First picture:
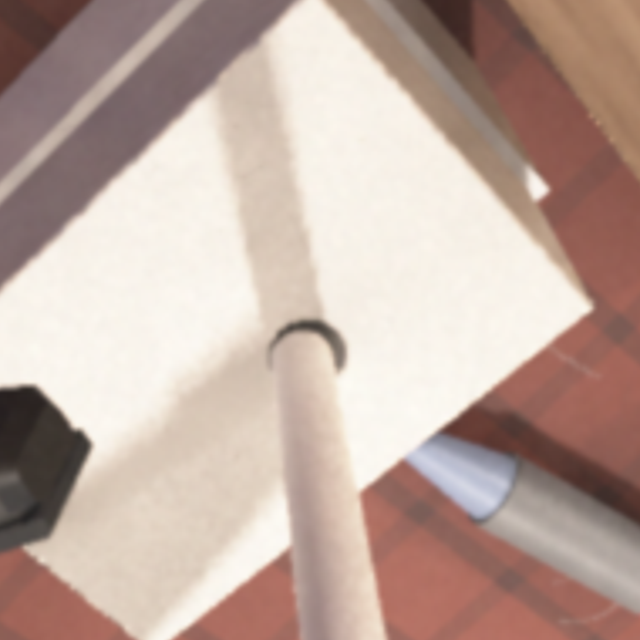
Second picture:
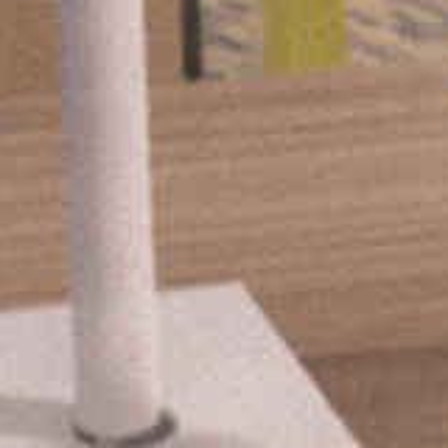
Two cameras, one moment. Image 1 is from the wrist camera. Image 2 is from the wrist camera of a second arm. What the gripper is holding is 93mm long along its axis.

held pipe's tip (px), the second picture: [117, 417]
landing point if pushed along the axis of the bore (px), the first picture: [300, 355]
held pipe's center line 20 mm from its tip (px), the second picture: [108, 210]
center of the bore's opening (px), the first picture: [308, 356]
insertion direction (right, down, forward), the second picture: [0.05, 0.98, 0.21]
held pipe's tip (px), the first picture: [301, 359]
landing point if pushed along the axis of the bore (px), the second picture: [117, 428]
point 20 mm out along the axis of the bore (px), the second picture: [114, 218]
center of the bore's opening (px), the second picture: [123, 424]
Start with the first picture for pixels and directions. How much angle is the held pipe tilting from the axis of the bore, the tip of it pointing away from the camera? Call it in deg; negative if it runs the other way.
0
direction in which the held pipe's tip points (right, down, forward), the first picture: [-0.01, -0.56, 0.83]
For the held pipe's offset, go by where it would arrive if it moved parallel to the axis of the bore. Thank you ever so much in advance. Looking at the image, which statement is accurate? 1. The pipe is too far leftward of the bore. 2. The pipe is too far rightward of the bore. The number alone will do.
1
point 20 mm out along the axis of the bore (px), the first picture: [320, 435]
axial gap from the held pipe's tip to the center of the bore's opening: 1.0 mm
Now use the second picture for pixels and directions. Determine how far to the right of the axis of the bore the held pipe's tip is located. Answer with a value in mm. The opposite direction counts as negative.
-0.5
